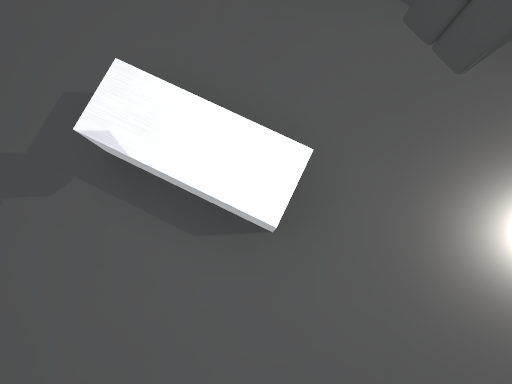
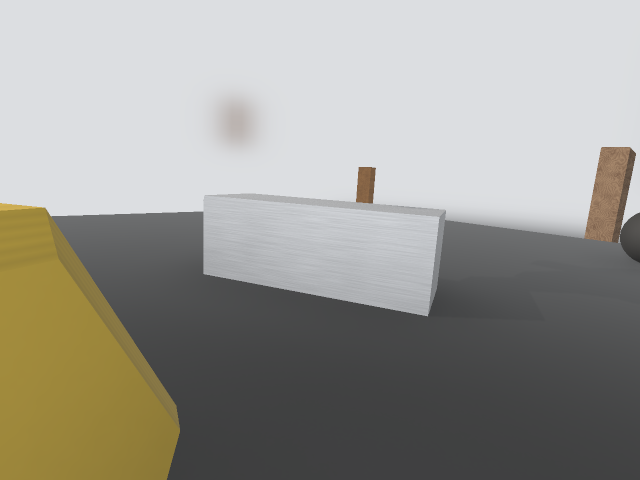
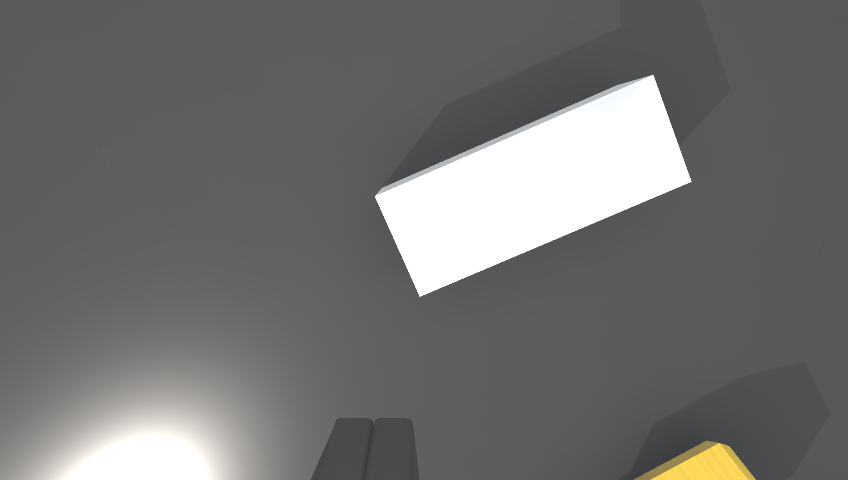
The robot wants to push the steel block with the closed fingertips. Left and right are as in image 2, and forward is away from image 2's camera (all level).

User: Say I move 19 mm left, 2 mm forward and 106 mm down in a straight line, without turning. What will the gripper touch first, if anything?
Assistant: Nothing
